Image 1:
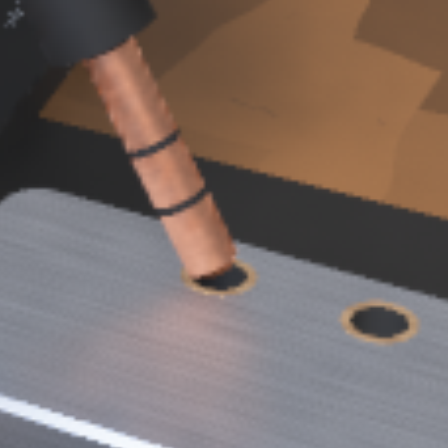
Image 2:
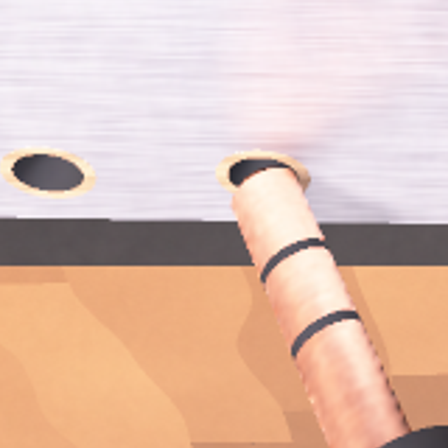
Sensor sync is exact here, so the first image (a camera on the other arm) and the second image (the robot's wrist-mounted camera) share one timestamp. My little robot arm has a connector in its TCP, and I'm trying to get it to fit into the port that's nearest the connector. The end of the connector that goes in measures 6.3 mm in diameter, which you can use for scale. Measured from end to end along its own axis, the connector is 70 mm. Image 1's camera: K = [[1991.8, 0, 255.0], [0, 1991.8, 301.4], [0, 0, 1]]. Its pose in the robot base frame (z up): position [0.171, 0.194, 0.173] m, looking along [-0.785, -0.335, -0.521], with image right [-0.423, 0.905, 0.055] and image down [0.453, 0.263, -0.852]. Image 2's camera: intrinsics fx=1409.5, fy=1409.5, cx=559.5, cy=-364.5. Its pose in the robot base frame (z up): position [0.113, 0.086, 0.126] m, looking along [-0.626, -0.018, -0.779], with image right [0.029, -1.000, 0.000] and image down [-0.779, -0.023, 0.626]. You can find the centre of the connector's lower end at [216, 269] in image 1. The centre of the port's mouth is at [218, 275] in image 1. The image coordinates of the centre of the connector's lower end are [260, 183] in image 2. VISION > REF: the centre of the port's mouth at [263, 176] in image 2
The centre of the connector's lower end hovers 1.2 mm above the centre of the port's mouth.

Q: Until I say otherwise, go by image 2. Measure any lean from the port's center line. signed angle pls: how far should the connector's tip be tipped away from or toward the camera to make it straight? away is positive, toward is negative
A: -9°
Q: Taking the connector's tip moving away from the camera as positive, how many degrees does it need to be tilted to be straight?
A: -9°
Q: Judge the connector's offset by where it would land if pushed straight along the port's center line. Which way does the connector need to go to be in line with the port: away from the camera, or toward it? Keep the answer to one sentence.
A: It needs to go away from the camera.
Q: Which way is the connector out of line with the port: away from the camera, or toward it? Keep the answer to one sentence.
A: It is out of line toward the camera.
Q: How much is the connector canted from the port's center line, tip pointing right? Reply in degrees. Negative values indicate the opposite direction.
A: -28
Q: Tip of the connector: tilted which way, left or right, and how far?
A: 28° to the left
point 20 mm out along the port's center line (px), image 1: [226, 122]
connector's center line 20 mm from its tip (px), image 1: [142, 118]
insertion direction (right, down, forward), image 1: [-0.06, 0.85, 0.52]
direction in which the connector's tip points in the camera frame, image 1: [0.41, 0.85, 0.32]
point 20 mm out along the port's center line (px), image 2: [224, 395]
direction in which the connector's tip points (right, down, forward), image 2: [-0.49, -0.52, 0.70]
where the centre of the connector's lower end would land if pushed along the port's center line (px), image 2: [262, 171]
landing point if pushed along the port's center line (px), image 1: [215, 278]
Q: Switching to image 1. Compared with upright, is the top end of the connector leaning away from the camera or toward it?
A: away
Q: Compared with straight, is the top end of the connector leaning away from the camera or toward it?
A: Away
